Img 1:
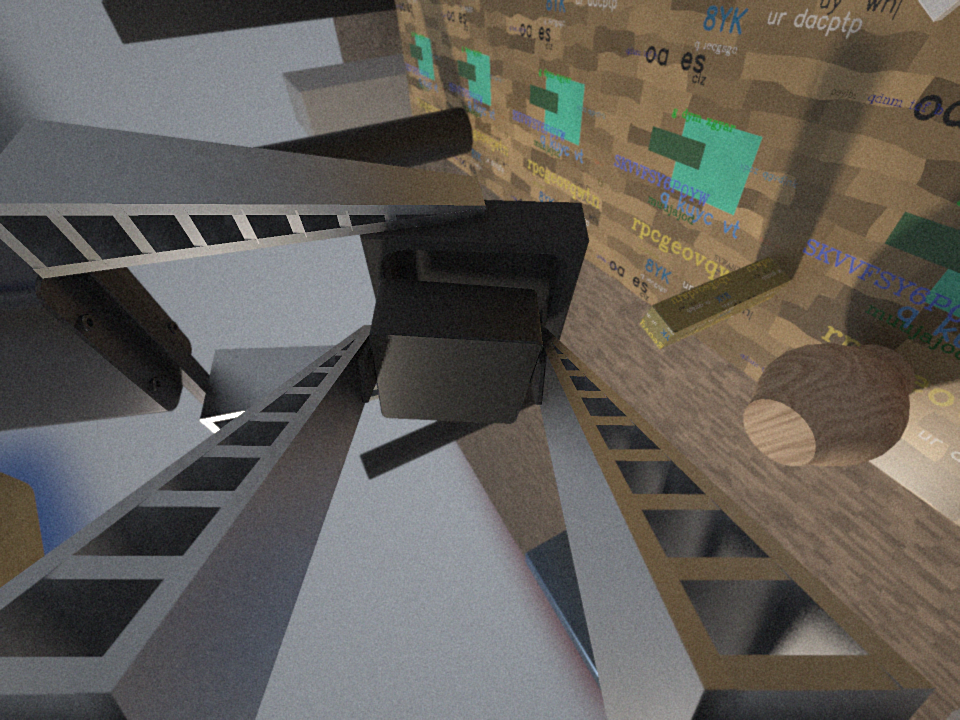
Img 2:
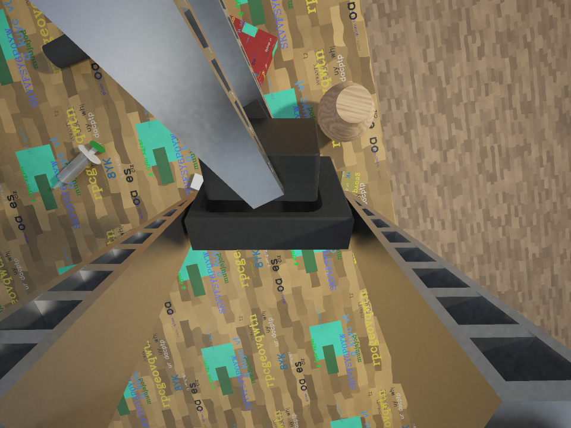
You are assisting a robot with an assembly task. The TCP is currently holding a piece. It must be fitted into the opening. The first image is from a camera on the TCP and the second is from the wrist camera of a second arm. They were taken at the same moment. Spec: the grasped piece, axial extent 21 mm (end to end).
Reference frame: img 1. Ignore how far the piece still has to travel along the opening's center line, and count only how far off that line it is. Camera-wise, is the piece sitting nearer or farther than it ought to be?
farther
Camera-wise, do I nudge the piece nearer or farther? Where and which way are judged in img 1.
nearer
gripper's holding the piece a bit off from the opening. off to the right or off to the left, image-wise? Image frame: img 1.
to the left
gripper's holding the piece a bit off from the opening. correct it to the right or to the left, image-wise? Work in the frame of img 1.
to the right
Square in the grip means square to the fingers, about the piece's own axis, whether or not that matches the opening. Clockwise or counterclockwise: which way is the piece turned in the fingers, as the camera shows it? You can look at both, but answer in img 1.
clockwise
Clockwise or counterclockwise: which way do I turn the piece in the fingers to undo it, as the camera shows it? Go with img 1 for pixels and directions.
counterclockwise
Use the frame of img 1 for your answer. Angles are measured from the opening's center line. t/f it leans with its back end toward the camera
true
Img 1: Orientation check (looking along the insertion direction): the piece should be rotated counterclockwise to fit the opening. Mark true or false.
True
